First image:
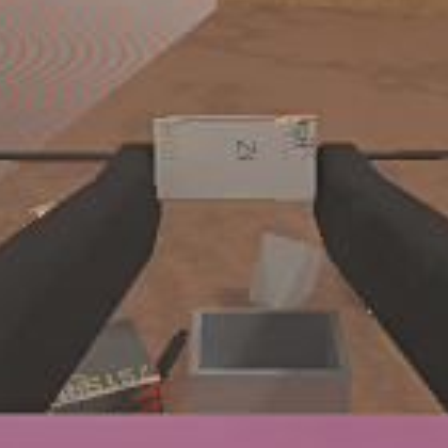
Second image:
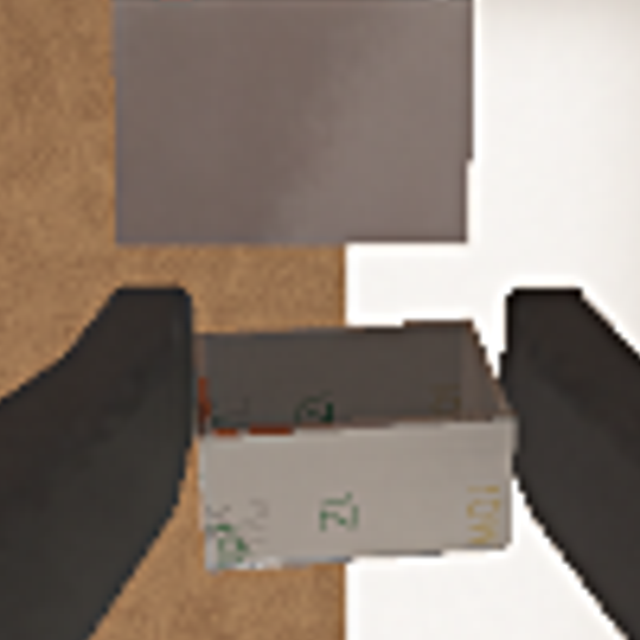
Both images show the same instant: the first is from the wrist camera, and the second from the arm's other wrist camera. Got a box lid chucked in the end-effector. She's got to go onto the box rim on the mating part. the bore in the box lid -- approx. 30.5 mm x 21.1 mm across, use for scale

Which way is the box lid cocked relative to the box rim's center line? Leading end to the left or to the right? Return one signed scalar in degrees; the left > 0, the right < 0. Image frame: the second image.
0.4
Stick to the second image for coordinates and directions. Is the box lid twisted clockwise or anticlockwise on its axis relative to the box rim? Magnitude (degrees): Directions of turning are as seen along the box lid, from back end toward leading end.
clockwise, 6.1°
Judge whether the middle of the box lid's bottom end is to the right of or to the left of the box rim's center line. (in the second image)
right
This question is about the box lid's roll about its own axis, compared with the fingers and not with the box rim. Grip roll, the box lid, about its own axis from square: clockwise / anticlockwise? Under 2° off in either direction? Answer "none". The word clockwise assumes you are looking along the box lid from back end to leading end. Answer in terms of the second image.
clockwise
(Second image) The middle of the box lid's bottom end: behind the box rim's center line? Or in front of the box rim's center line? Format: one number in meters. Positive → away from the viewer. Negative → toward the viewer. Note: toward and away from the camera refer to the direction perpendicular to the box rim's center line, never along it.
0.0306
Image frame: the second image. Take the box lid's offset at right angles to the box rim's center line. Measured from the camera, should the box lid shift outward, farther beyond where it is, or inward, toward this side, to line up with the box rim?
Inward
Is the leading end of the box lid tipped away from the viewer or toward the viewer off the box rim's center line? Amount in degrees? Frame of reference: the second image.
toward, 20.6°
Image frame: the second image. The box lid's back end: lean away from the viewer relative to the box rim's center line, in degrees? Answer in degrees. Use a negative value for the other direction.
20.6
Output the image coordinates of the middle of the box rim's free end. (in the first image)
(267, 339)
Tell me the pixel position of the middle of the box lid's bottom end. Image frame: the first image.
(239, 193)
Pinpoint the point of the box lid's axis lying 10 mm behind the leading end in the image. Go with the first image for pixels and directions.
(239, 148)
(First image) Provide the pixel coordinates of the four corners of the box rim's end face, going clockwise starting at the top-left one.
(192, 308), (337, 308), (351, 374), (188, 374)
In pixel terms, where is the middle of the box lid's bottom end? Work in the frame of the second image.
(345, 372)
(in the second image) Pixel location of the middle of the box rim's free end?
(295, 240)
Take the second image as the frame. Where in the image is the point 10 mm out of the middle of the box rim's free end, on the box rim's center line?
(296, 349)
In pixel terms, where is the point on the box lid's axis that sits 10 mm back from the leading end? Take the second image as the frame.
(346, 450)
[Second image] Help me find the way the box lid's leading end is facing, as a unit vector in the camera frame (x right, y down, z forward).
[-0.01, -0.89, -0.45]
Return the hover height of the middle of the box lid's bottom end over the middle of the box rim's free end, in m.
0.0163 m
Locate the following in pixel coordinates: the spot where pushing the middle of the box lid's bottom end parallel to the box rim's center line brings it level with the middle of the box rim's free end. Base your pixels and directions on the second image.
(345, 224)
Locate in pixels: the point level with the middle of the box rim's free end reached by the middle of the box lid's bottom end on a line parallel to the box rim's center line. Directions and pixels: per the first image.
(239, 256)
